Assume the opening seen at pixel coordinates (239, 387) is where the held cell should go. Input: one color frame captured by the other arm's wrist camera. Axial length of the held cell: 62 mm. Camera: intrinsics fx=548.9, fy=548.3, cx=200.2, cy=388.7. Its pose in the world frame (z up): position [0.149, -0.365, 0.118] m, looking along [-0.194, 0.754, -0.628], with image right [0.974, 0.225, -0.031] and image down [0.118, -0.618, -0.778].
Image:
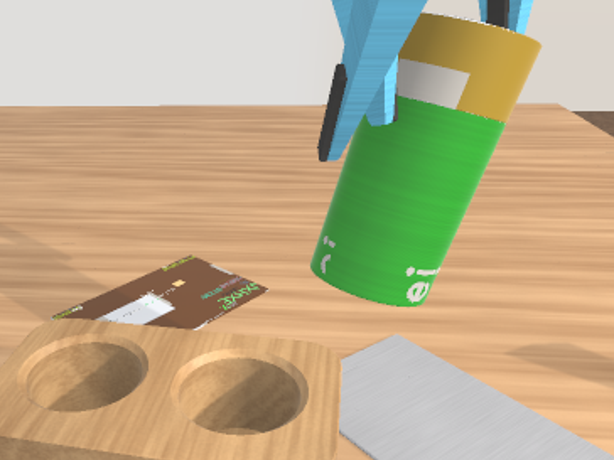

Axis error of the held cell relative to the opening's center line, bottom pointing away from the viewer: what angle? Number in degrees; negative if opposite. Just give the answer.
-10
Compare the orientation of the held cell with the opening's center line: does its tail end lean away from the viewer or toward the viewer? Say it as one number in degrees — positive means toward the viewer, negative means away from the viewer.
-10
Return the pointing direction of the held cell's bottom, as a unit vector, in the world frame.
[-0.21, -0.18, -0.96]
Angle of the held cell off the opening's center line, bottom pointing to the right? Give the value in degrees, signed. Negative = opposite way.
-12
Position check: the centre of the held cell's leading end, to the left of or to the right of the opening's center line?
right
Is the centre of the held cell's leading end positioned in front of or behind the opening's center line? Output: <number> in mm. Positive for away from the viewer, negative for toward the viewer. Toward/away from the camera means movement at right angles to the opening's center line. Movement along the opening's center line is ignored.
28.3
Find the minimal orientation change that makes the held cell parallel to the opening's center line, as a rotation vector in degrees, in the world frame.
[11, -12, 0]
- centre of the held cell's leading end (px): [366, 282]
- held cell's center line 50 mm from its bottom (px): [444, 83]
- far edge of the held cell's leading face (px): [361, 265]
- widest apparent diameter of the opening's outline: 123 px
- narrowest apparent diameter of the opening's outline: 77 px
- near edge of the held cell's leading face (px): [372, 302]
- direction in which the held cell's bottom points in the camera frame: [-0.21, 0.84, 0.51]
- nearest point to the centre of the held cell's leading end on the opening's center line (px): [240, 327]
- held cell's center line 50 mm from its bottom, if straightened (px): [401, 81]
